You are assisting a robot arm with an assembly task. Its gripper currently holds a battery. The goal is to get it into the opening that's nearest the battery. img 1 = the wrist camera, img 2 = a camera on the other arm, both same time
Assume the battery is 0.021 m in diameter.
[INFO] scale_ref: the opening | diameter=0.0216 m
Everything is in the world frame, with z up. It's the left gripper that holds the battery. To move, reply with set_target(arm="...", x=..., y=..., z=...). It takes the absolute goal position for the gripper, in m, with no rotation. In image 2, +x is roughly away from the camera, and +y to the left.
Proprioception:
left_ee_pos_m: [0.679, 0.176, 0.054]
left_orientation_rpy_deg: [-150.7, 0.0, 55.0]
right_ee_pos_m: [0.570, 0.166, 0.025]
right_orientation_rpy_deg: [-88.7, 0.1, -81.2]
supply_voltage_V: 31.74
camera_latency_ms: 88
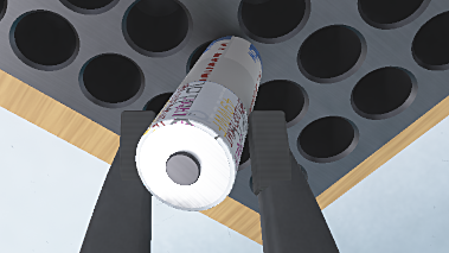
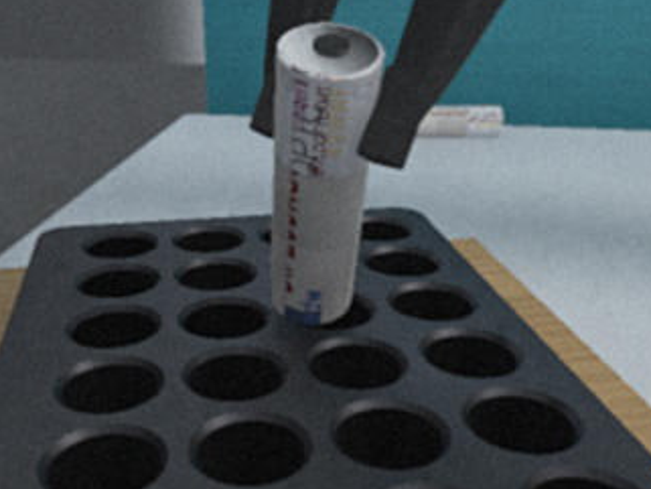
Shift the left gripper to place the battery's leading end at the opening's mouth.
set_target(arm="left", x=0.680, y=0.171, z=0.050)
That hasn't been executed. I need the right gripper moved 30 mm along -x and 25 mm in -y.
set_target(arm="right", x=0.540, y=0.141, z=0.025)
